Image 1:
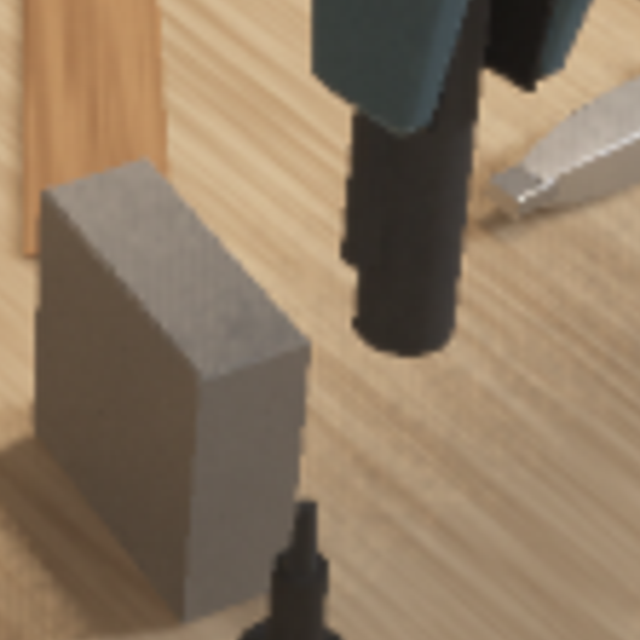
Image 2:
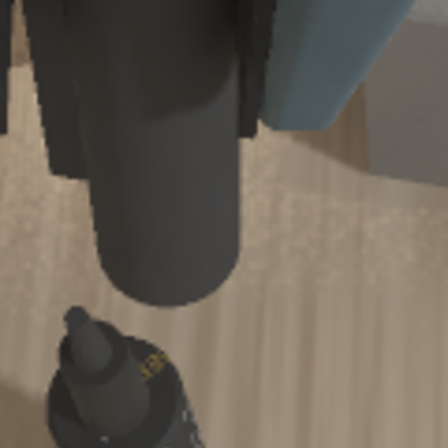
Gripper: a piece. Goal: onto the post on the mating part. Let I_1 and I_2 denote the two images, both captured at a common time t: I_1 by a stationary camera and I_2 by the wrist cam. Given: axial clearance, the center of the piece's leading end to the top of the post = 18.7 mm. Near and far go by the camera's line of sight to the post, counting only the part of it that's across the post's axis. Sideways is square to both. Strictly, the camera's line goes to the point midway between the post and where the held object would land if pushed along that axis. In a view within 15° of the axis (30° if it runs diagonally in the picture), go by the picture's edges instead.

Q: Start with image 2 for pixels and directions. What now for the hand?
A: Swing the piece's tail end 6.1 degrees to the left and 2.8 degrees nearer to the camera, pivoting on its bottom. Move the piece 8.1 mm to the left and 5.0 mm further from the camera. Then guide it straight on.

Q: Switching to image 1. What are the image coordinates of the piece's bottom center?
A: [402, 330]

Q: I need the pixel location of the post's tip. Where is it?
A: [307, 504]

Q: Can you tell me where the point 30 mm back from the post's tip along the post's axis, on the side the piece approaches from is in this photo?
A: [330, 270]

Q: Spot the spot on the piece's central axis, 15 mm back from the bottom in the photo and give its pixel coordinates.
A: [416, 198]

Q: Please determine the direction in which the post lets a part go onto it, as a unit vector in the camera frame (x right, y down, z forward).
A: [-0.06, 0.82, 0.57]

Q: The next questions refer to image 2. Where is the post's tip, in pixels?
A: [76, 317]

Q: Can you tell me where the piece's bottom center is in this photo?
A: [168, 243]

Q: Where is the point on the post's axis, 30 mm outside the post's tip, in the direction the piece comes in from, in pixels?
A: [3, 156]

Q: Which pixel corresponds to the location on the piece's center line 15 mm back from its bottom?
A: [161, 133]

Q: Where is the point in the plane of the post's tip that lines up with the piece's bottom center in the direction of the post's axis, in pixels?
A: [196, 334]

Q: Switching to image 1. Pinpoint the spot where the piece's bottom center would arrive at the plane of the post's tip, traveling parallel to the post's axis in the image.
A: [386, 471]

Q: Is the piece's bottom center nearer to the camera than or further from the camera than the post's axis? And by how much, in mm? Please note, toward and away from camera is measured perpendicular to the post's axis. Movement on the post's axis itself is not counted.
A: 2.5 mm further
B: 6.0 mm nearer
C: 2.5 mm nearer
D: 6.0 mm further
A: D

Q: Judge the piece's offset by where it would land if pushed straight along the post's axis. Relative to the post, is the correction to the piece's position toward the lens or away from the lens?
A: Toward the lens
